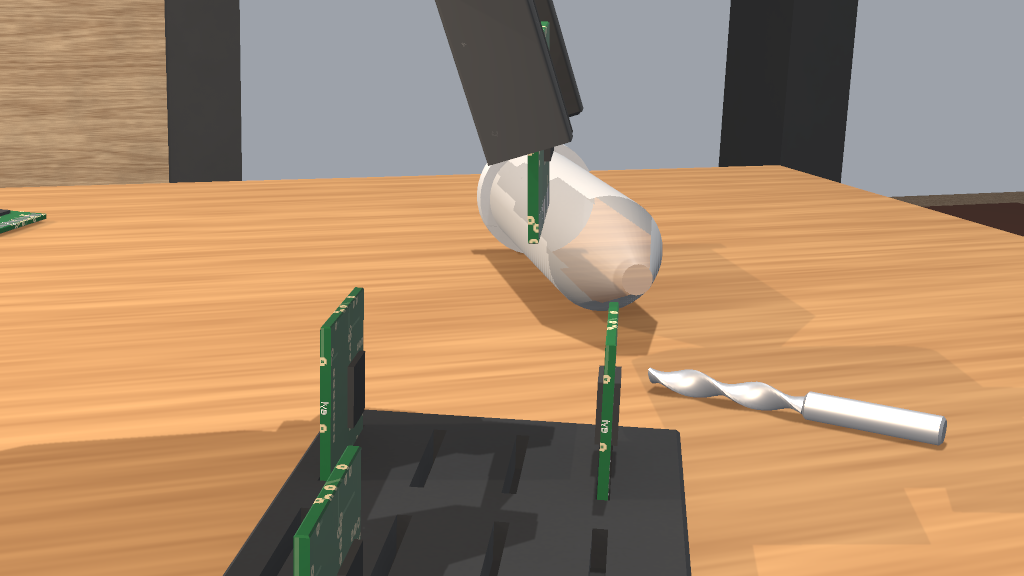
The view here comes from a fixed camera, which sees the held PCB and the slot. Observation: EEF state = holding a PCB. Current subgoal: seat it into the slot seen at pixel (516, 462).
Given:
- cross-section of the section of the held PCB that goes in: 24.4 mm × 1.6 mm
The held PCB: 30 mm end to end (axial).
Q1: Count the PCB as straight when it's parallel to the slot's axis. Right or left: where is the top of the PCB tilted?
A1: left

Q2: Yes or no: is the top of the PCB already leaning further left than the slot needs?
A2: yes

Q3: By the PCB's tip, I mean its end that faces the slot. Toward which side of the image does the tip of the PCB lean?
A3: Right

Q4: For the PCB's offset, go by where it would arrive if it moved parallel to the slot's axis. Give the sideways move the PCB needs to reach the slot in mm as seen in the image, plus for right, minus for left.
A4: -2 mm

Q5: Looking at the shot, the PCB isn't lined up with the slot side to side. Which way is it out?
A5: Right

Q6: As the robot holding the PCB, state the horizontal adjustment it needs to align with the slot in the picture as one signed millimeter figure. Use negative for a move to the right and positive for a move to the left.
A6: +2 mm

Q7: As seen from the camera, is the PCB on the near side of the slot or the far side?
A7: far

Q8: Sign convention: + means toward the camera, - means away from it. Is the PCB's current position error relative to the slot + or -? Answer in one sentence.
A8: The error is -.

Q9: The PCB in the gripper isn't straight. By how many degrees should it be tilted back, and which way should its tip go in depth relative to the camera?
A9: 4°, tip toward the camera

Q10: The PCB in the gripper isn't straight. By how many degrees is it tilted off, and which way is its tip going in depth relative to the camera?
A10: 4°, tip away from the camera

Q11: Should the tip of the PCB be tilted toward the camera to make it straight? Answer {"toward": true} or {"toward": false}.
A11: {"toward": true}
